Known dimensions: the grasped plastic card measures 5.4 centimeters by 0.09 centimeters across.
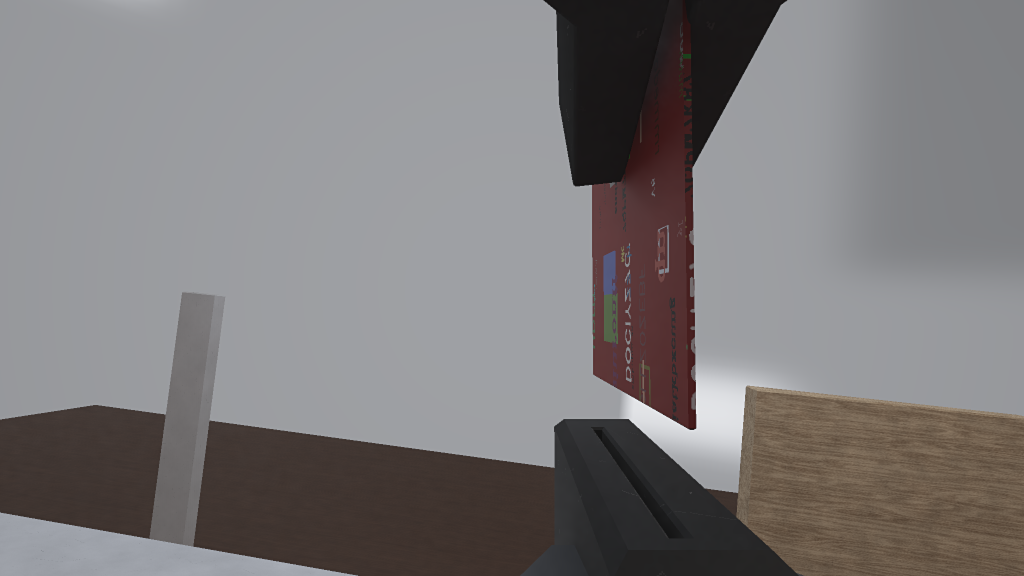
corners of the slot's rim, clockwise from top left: (594, 428), (602, 428), (685, 533), (669, 533)
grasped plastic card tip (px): (628, 394)
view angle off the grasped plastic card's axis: 82 deg
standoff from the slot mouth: 10.3 mm
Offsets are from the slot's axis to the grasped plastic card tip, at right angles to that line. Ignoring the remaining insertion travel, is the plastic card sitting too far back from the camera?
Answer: Yes.
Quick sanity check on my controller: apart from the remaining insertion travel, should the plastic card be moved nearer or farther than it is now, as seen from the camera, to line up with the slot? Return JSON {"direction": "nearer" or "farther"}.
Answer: {"direction": "nearer"}
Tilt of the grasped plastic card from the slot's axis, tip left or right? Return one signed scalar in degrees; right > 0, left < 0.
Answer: 0
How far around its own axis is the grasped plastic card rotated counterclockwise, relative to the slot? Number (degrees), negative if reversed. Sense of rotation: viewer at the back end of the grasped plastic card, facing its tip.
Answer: 3
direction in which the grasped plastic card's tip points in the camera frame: [0.00, 1.00, -0.04]
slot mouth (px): (625, 464)
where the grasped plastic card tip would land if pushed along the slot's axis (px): (629, 459)
